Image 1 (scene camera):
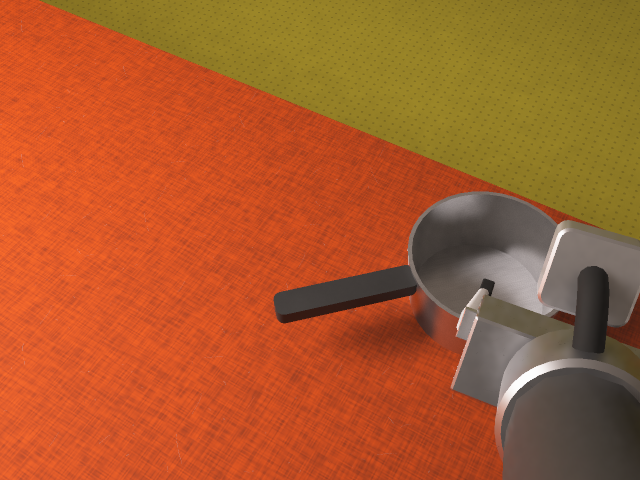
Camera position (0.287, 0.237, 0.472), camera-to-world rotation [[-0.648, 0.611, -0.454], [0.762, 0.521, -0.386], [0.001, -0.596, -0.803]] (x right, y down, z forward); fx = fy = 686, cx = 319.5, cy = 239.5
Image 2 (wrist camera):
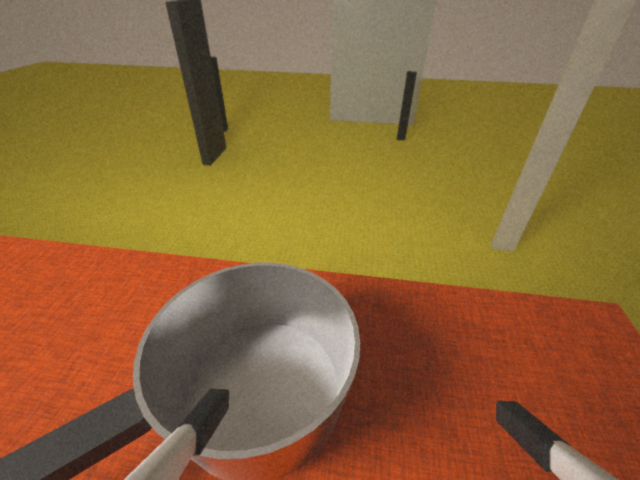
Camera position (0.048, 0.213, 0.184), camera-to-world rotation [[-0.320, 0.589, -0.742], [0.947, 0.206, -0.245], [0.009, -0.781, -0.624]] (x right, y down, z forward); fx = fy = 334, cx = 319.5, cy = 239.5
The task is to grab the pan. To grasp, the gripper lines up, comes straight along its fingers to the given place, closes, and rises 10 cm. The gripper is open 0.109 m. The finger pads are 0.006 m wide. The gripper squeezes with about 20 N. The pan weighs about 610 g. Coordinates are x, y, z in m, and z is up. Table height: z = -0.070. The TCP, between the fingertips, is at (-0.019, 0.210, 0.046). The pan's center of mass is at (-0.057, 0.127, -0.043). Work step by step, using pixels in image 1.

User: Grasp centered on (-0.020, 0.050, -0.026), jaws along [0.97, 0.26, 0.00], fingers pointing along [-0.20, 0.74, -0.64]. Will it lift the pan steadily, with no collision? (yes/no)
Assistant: Open fingertips: (358, 300) and (404, 209)
Their height above the table: 0.044 m
Way in: a finger hits the pan at (325, 282).
Answer: no
